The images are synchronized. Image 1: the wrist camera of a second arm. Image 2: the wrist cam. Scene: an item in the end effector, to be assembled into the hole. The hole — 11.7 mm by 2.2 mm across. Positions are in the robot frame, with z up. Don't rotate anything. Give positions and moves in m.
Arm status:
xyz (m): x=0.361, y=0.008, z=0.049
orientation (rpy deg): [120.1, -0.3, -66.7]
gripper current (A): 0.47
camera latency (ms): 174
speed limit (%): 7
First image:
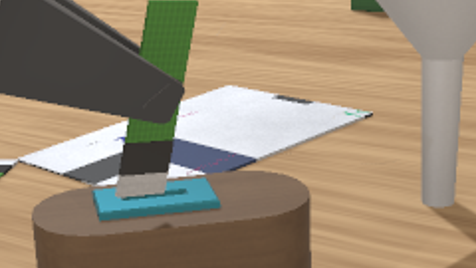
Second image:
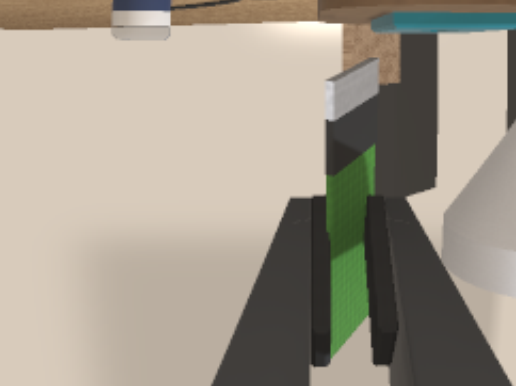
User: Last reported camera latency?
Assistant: 174 ms
